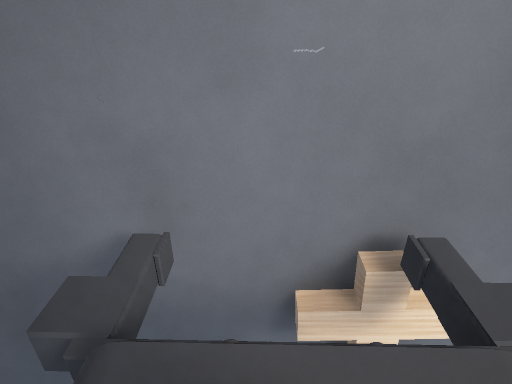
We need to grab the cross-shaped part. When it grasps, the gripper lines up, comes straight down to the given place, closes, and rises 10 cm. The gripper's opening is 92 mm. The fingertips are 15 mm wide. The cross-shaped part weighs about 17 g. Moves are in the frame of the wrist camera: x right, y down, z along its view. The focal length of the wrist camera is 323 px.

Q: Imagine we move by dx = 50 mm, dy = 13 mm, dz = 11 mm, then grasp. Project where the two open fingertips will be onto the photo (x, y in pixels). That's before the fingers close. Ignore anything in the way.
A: (294, 273) and (510, 276)

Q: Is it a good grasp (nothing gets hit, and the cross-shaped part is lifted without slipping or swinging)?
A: Yes.
